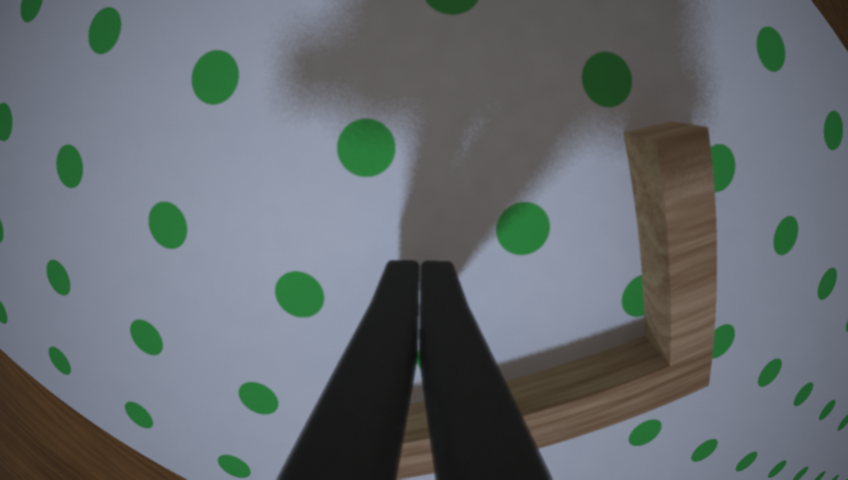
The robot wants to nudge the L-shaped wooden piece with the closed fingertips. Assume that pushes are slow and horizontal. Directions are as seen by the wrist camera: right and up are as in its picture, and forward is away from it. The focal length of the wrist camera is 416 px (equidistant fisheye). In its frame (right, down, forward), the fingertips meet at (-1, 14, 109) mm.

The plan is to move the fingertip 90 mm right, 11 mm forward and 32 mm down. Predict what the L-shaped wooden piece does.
It slides, and turns clockwise by about 15° (seen from above).

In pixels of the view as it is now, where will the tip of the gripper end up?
(680, 372)

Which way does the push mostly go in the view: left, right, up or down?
right

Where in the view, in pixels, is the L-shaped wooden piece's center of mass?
(588, 356)

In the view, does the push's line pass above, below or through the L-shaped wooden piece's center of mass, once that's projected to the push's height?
Above it

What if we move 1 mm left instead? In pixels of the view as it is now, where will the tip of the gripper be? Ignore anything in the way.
(414, 291)
